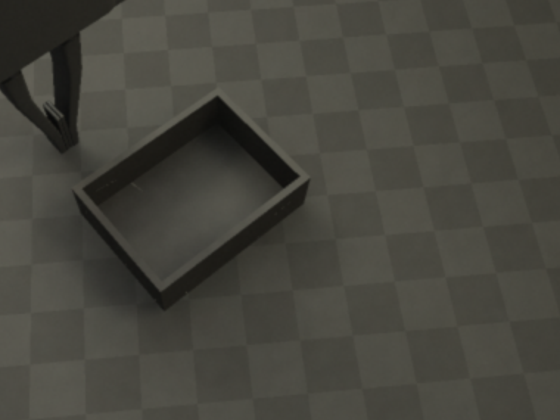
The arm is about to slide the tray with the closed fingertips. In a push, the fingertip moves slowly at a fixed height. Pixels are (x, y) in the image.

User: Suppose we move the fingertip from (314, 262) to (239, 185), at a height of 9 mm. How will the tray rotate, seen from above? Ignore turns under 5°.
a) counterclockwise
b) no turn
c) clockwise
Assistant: a
